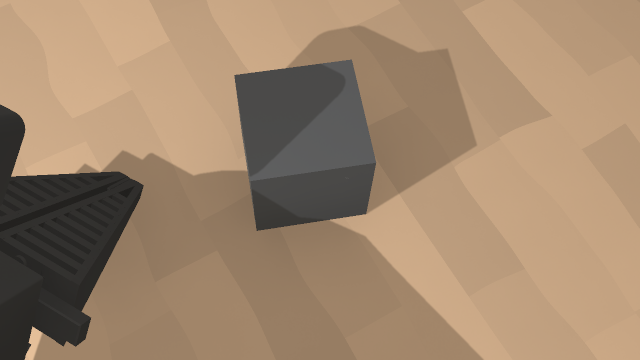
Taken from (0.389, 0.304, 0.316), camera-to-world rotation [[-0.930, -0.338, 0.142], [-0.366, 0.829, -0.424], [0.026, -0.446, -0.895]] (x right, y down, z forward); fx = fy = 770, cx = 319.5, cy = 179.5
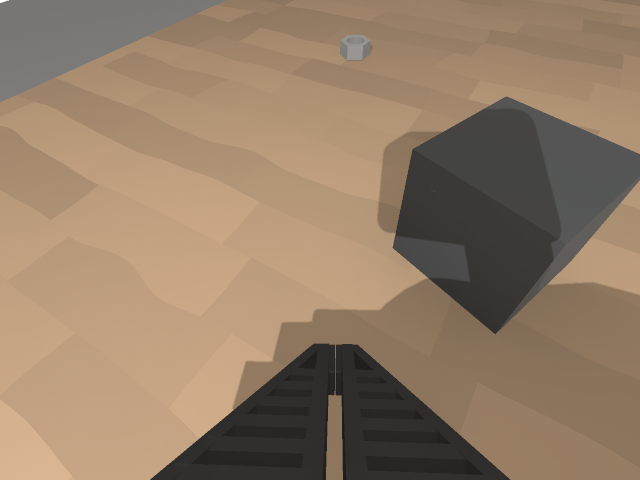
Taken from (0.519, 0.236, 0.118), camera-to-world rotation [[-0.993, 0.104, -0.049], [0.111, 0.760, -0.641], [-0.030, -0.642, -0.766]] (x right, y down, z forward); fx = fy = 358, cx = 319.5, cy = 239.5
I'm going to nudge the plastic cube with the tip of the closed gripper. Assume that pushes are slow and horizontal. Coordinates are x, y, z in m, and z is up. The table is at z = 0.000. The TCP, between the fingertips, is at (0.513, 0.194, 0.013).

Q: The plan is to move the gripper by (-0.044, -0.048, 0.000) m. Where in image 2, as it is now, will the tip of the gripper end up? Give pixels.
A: (430, 223)

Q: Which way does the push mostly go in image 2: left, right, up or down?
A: up

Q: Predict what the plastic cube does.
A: It slides, and turns clockwise by about 15° (seen from above).
